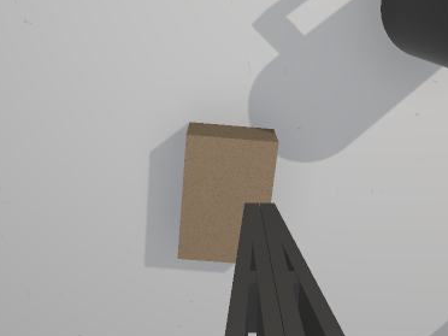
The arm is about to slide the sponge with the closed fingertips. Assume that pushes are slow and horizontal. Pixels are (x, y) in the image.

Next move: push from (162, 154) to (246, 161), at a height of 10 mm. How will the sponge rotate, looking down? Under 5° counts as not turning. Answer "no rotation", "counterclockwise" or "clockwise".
clockwise
